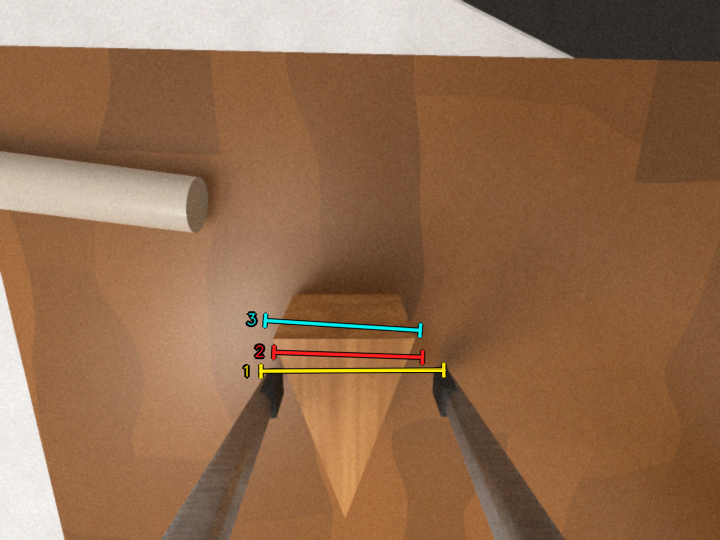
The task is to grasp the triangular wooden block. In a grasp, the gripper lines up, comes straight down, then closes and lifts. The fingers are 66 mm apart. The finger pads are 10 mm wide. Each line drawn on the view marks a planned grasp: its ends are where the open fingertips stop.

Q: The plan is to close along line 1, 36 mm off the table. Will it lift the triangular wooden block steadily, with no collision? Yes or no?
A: Yes
